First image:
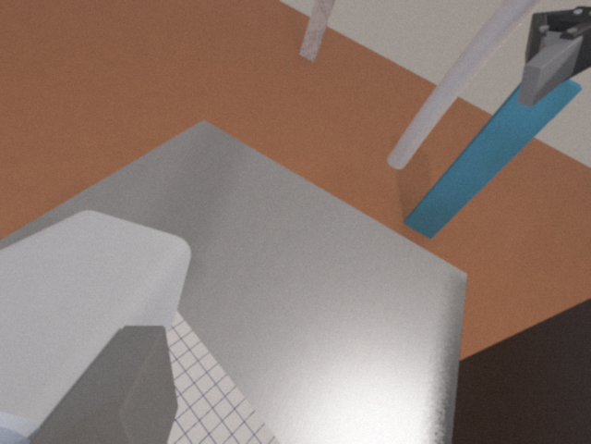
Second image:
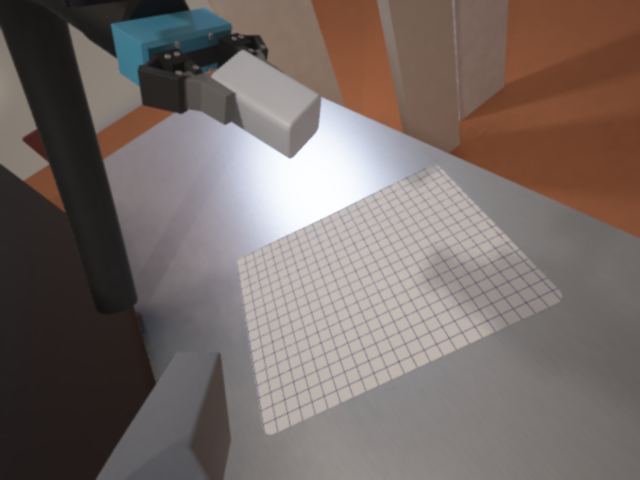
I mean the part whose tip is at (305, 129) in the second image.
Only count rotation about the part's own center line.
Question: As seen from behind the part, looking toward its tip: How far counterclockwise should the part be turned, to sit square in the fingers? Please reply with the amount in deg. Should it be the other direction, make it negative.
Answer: 19

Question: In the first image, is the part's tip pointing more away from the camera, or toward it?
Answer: away
